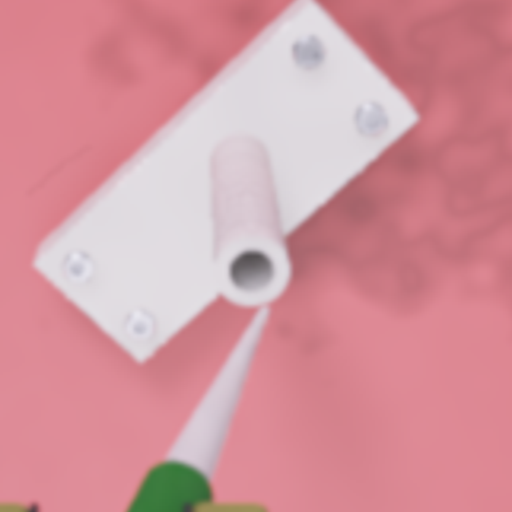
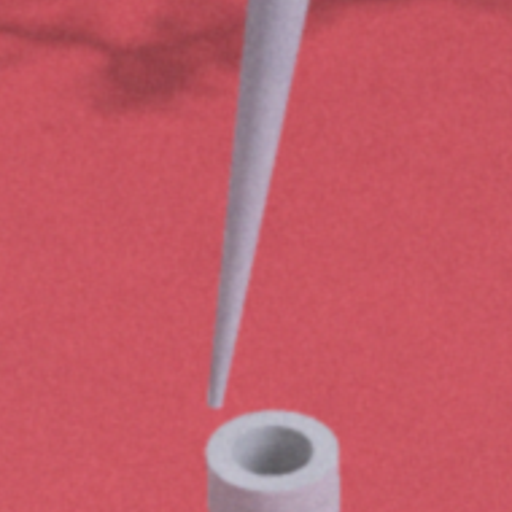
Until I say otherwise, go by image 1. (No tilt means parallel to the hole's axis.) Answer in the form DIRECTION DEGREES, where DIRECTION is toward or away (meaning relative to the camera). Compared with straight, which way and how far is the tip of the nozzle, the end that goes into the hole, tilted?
away 2

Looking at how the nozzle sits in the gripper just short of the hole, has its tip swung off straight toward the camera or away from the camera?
Its tip has swung 2° away from the camera.

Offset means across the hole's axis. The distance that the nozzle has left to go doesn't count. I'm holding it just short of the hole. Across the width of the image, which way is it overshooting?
To the right.

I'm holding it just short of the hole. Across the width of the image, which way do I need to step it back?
To the left.

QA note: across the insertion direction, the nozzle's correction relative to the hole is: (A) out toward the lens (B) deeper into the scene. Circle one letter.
A

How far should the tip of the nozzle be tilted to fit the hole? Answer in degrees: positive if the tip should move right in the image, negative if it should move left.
-13°
